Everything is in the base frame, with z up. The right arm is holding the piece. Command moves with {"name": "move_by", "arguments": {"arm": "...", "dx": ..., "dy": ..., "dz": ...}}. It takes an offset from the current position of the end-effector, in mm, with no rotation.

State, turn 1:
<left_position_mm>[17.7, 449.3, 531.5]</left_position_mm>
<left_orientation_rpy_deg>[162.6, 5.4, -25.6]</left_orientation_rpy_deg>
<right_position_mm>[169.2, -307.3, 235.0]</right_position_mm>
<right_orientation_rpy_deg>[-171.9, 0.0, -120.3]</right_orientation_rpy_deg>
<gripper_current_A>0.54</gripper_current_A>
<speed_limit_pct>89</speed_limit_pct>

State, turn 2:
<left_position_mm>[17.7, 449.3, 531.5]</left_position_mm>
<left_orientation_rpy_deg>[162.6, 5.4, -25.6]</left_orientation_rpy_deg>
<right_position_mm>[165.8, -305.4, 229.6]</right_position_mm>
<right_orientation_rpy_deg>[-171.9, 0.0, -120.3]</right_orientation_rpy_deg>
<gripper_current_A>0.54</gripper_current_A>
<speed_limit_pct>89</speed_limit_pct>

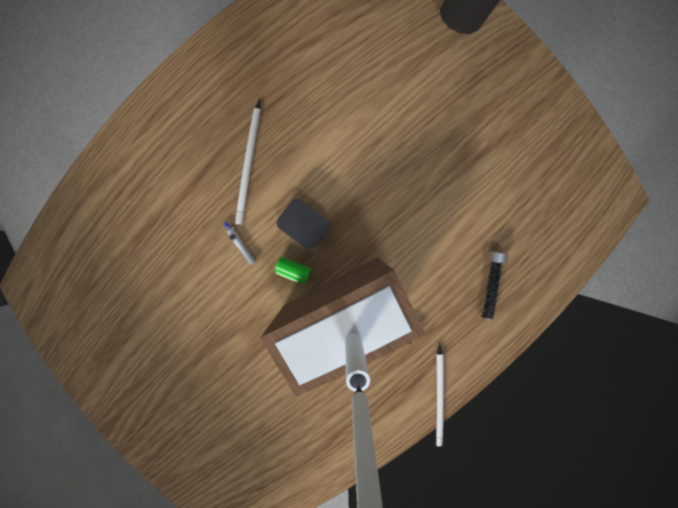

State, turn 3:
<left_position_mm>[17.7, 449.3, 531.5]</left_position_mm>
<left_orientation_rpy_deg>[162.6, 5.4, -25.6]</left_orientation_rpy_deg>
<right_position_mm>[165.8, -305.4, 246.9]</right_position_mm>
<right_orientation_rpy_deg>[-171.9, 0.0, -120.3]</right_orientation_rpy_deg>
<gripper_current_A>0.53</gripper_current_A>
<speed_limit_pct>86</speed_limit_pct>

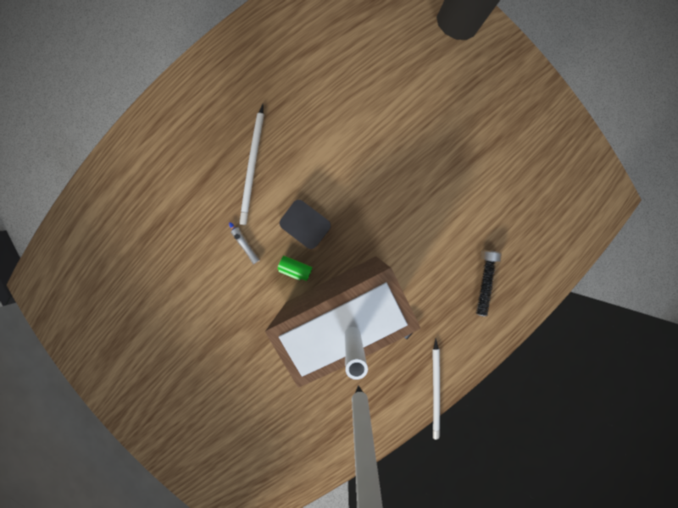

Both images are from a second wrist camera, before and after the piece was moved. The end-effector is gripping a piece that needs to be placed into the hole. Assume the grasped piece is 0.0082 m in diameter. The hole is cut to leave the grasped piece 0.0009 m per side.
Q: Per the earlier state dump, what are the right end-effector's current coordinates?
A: [165.8, -305.4, 246.9]
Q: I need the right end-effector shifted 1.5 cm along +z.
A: {"name": "move_by", "arguments": {"arm": "right", "dx": 0.0, "dy": 0.0, "dz": 15.0}}
